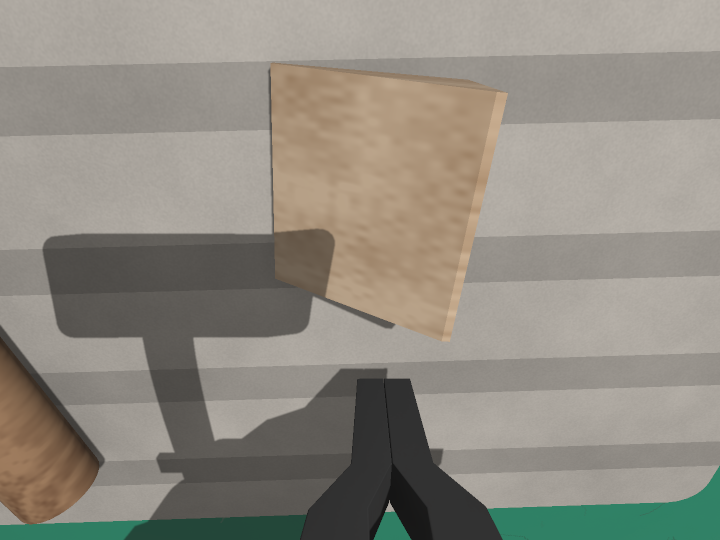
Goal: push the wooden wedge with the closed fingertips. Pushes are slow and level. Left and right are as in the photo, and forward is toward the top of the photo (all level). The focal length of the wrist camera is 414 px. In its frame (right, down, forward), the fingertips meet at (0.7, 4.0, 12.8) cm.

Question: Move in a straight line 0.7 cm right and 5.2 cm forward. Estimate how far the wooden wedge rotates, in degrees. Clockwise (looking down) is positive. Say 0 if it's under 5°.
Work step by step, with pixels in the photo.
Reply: The push goes from (382, 398) to (417, 247).
In the photo, it goes mostly up.
The center of mass is at (388, 201). Projected to the push's height, it's at (389, 207).
The push's line passes right of the center of mass.
Pushing up, right of the center of mass, turns it counterclockwise.
Answer: -7
